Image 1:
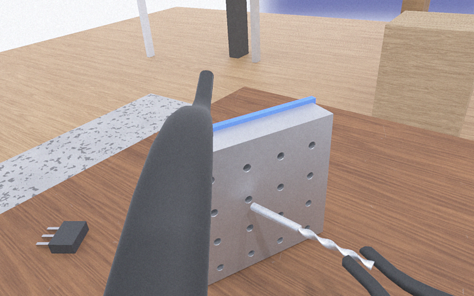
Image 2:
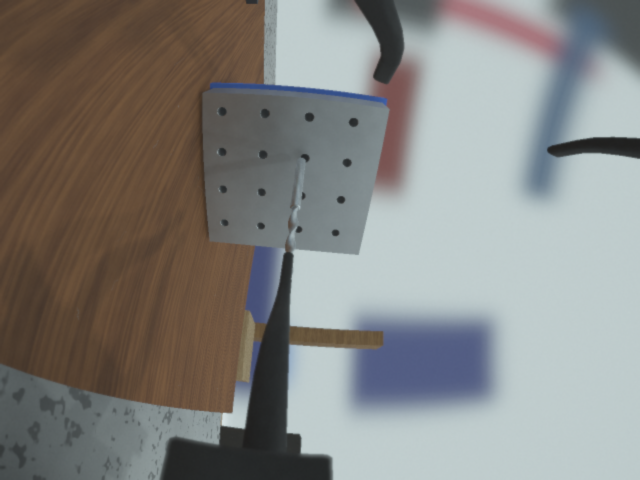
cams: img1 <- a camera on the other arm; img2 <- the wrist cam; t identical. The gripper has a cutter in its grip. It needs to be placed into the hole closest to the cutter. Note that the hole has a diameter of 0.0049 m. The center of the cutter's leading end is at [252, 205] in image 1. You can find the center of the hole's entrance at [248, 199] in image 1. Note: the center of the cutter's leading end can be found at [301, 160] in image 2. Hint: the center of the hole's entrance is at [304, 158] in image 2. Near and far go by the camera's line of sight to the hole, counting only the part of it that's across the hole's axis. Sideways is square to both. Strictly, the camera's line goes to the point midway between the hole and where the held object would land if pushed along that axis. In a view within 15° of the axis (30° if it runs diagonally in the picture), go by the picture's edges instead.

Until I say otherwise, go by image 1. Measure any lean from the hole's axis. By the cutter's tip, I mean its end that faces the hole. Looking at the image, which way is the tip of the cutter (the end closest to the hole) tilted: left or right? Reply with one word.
left
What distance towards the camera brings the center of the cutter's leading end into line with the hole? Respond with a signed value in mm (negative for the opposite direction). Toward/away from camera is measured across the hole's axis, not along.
1.4
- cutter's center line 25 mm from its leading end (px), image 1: [288, 223]
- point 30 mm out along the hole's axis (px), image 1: [276, 230]
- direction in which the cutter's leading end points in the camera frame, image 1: [-0.76, -0.30, 0.57]
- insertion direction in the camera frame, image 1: [-0.47, -0.43, 0.77]
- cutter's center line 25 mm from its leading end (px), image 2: [296, 196]
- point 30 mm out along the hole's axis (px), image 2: [302, 180]
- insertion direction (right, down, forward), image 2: [0.00, -0.57, 0.82]
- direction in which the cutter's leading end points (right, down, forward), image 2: [0.05, -0.83, 0.56]
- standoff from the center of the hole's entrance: 4.3 mm
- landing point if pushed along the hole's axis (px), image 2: [301, 157]
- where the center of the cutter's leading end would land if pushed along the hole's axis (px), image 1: [248, 201]
